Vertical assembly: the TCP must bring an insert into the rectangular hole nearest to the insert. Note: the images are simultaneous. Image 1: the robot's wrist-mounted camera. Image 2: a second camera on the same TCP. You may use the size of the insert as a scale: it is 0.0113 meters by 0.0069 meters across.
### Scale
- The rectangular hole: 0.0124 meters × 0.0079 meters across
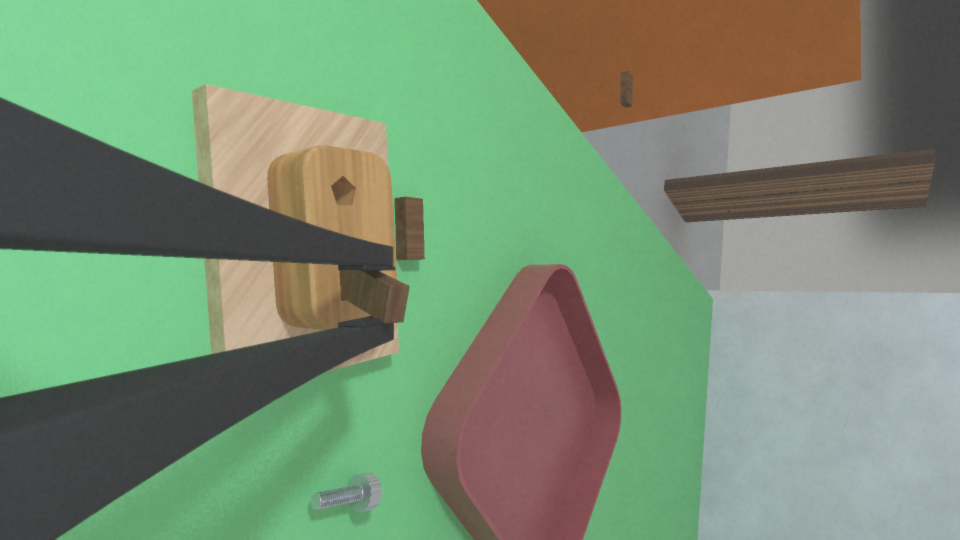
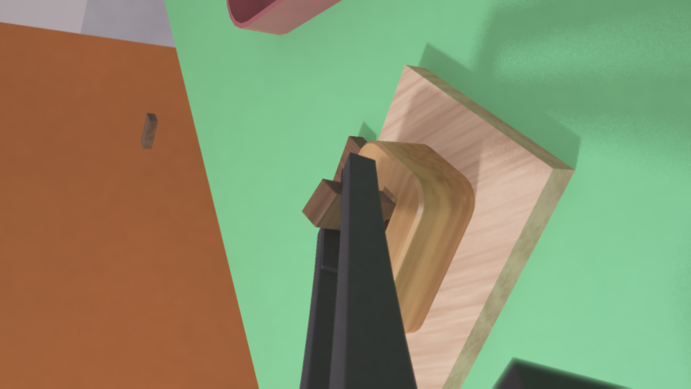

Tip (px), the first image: (351, 279)
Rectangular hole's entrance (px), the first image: (349, 281)
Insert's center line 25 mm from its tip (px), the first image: (392, 301)
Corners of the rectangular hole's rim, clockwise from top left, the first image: (338, 263), (357, 262), (360, 298), (341, 300)
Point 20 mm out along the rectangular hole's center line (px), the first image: (391, 281)
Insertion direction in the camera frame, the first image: [-0.80, 0.01, 0.60]
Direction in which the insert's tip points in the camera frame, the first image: [-0.65, -0.25, 0.72]
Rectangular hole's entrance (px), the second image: (384, 209)
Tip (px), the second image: (379, 212)
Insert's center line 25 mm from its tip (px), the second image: (325, 203)
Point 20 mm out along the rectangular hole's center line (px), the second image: (328, 209)
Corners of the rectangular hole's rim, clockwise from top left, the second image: (384, 185), (398, 199), (384, 234), (371, 219)
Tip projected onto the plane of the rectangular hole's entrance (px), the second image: (385, 212)
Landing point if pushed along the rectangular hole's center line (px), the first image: (347, 279)
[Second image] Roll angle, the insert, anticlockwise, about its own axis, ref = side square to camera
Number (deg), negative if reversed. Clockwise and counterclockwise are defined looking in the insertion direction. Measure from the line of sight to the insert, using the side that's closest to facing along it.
-30.6
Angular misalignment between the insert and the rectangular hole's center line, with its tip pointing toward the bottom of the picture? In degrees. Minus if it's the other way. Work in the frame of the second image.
+5.6
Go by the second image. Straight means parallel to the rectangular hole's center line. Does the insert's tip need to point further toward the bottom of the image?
No
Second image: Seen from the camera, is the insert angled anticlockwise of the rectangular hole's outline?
No
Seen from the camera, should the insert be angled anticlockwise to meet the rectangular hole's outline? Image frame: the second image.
Yes
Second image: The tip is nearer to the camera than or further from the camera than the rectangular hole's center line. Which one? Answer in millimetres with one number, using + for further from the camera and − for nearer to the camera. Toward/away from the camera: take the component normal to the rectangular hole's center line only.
0
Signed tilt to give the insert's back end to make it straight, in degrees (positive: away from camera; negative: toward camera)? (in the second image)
+17.8°
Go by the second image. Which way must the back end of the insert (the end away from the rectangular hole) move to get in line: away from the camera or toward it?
Away from the camera
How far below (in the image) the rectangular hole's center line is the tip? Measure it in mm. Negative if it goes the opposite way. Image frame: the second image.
+1
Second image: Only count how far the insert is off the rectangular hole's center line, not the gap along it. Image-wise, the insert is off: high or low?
Low
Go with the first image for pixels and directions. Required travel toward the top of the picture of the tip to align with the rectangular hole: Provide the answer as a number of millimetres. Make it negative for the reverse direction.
0
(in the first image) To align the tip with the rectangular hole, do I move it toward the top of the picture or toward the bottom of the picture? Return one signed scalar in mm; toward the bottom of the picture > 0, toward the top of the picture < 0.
0
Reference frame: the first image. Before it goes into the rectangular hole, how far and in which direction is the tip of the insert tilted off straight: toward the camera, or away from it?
10.9° away from the camera
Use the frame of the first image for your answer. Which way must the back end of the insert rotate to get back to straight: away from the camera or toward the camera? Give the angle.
Away from the camera, 10.9°
